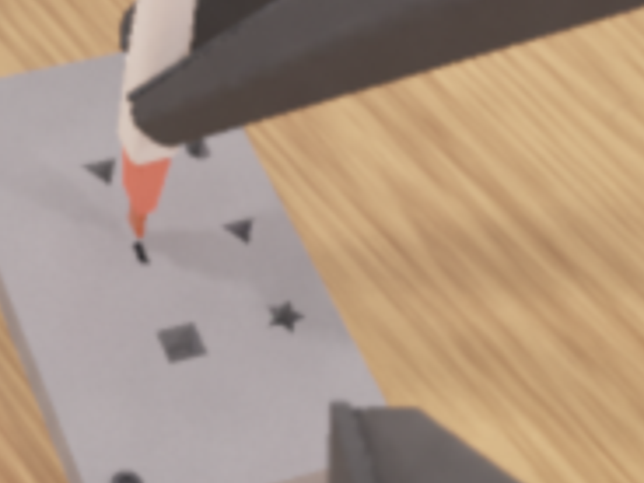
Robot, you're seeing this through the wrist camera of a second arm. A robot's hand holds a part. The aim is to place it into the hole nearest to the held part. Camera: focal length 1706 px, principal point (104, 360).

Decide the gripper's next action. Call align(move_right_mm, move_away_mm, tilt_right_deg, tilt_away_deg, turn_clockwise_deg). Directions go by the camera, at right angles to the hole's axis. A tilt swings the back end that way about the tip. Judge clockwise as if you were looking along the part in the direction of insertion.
align(1.4, -2.7, 0, 0, 1)
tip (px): (135, 228)
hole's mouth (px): (140, 253)
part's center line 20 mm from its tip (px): (146, 142)
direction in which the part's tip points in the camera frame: [-0.07, 0.57, 0.82]
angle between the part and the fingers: 47 deg
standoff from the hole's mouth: 3 mm
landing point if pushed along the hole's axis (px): (133, 238)
